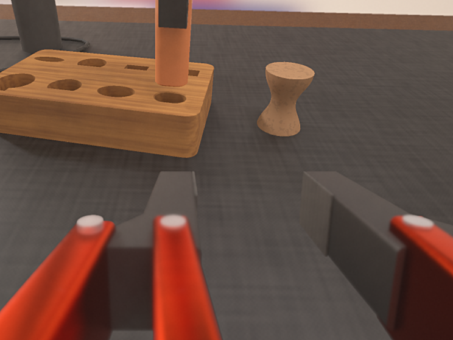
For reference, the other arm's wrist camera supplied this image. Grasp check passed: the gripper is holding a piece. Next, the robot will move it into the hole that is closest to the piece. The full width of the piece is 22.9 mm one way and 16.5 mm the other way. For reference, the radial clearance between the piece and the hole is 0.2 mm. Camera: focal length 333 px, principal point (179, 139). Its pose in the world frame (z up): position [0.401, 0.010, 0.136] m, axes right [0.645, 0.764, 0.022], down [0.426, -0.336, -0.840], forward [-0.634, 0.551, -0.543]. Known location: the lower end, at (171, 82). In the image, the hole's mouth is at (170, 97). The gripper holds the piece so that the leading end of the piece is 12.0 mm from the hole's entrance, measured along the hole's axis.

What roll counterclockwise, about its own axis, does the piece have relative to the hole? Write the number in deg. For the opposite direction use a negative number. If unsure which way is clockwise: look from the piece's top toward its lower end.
7.1
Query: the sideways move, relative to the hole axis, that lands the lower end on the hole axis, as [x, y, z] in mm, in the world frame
[-1.6, 0.4, 0.0]
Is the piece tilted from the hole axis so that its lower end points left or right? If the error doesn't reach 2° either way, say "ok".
ok
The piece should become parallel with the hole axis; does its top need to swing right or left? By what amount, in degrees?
1.0° left
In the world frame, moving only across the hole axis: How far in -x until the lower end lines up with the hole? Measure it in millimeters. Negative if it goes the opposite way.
1.6
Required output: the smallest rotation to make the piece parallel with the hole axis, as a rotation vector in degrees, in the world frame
[1, 0, 0]
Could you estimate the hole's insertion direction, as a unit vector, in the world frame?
[0.00, 0.00, -1.00]
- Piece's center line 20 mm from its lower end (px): (172, 54)
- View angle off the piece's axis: 67.7°
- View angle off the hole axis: 64.4°
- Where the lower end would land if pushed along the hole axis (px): (171, 98)
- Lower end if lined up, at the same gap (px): (170, 81)
